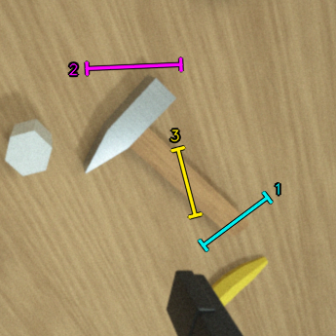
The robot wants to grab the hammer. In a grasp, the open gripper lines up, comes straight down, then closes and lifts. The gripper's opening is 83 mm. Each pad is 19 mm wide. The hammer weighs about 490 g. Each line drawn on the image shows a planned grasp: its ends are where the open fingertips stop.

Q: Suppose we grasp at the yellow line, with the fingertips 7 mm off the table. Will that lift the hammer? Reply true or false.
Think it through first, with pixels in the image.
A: Open fingertips: (178, 149) and (195, 215)
Way in: a finger hits the hammer at (176, 153).
Answer: false
